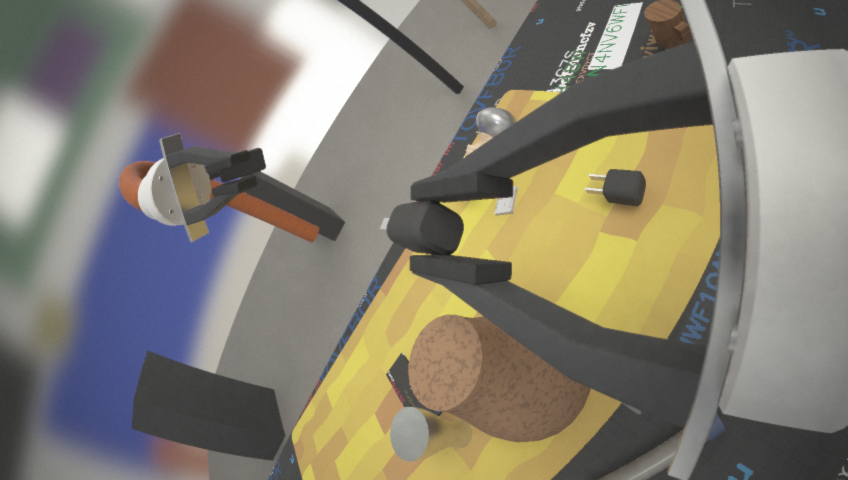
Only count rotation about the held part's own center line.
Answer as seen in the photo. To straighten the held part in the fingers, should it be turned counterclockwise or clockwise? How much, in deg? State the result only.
counterclockwise, 24°
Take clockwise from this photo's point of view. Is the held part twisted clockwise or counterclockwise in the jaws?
clockwise
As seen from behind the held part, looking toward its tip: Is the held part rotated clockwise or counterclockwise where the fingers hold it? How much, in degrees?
clockwise, 24°
